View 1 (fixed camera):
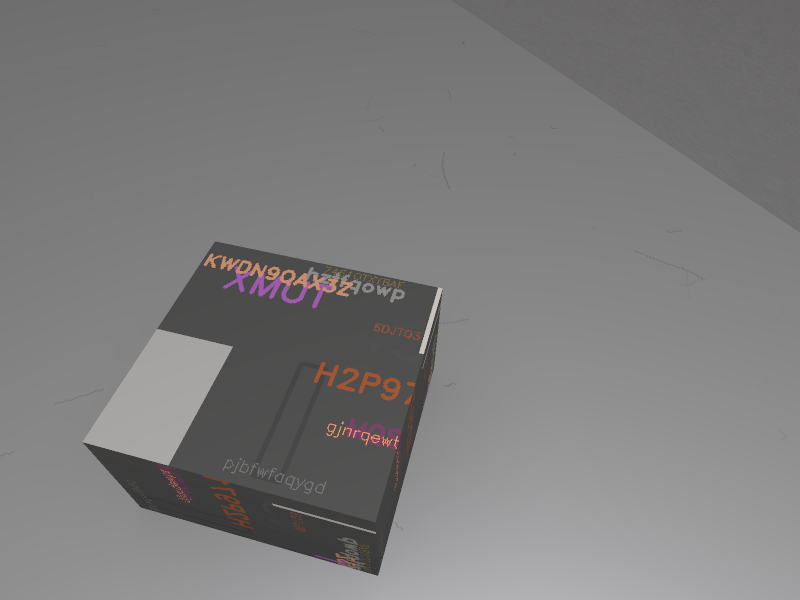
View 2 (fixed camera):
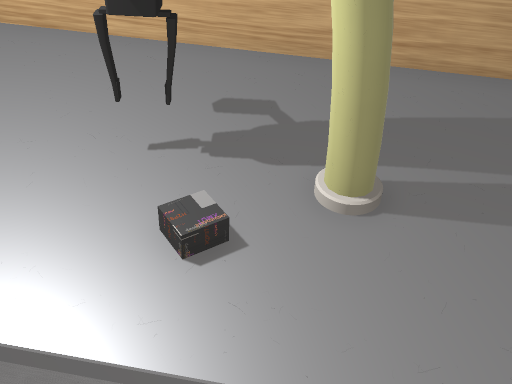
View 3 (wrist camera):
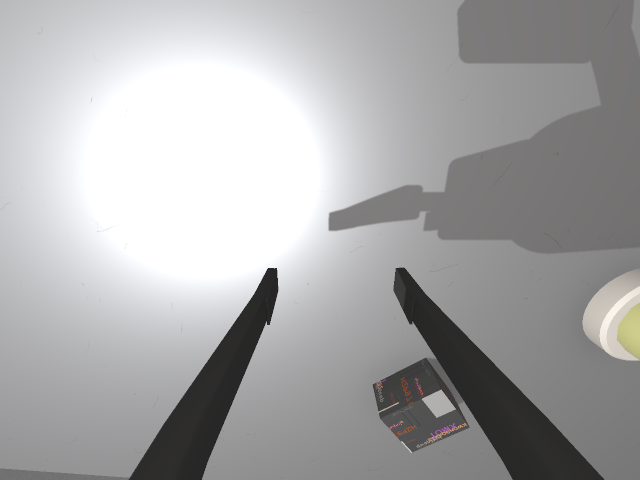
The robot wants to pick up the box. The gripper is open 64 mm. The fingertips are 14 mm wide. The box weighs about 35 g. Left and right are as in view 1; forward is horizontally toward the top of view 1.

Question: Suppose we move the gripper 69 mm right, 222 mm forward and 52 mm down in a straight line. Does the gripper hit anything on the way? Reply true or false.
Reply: true
